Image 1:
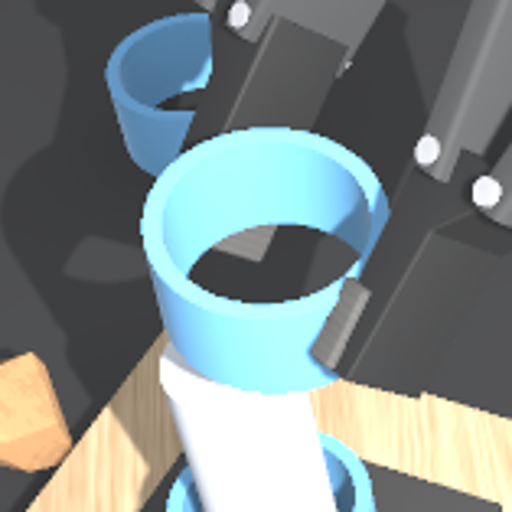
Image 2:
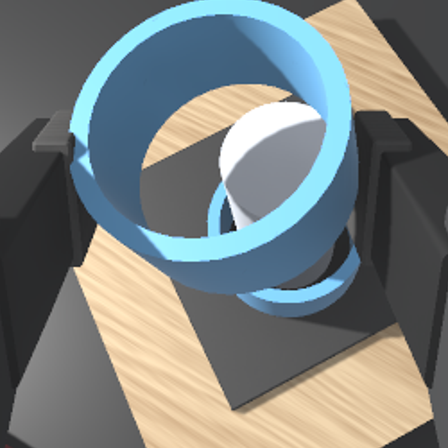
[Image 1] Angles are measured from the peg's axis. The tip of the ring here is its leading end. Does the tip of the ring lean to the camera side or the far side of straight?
It leans to the far side, by 7.6°.
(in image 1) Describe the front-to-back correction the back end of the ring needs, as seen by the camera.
Leaning away from the camera
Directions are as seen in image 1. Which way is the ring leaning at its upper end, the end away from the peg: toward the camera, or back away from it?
Toward the camera
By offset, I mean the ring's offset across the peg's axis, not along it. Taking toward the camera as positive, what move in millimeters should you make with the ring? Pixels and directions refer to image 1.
-3.9 mm
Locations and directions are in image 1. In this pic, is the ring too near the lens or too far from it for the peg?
Too near
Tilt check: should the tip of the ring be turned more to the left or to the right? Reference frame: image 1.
right
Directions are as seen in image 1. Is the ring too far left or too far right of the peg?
right
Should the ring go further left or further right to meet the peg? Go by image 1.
left
